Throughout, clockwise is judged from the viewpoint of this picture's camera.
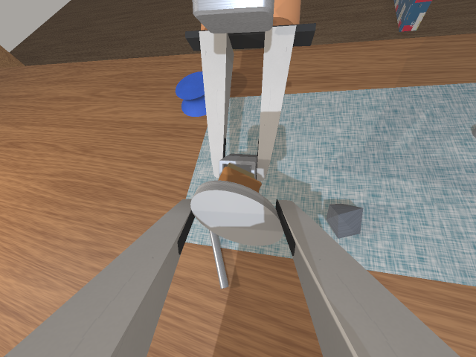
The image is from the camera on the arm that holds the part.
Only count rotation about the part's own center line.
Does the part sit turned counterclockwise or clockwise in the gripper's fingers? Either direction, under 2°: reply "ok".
Clockwise
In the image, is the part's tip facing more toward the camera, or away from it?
Away
